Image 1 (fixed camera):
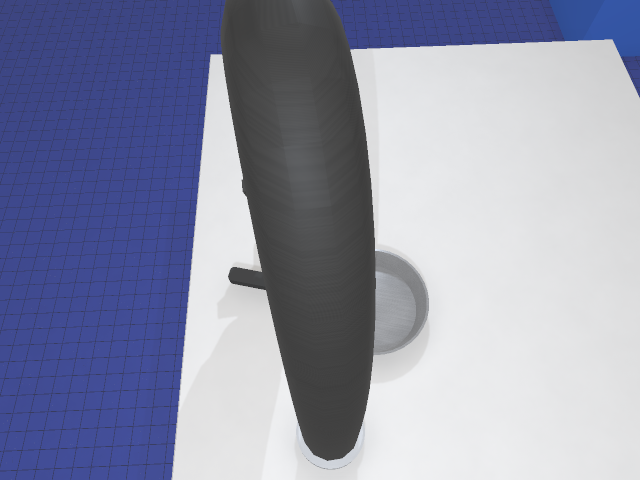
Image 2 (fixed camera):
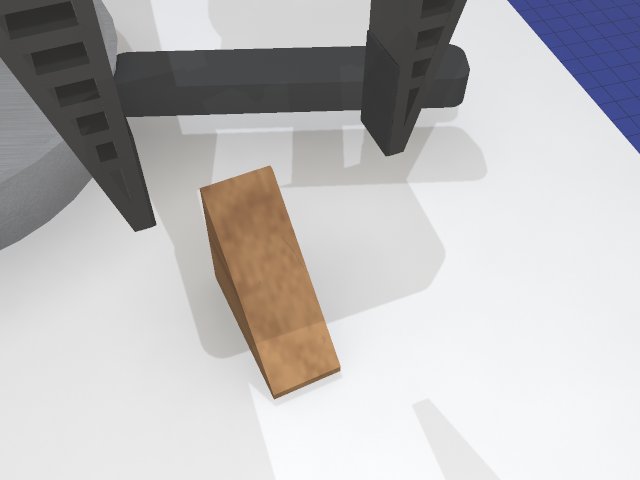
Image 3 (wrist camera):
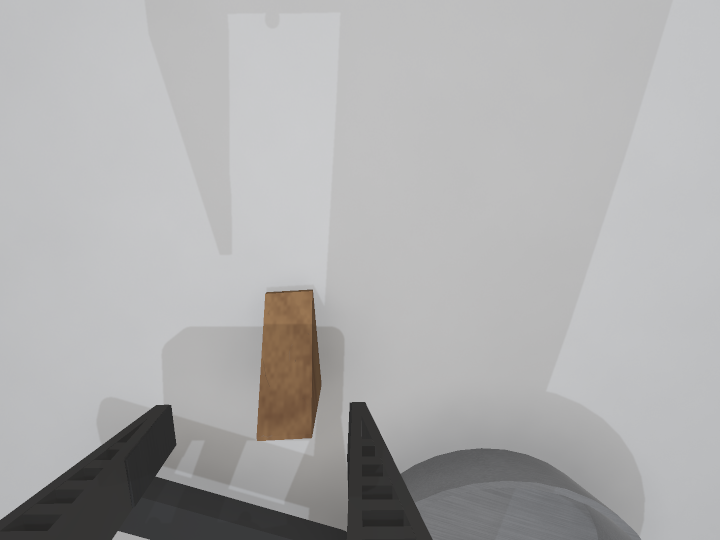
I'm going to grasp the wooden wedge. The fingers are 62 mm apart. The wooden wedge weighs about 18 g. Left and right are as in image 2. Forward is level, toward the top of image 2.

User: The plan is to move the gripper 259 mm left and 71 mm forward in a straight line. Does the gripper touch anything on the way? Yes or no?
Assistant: No
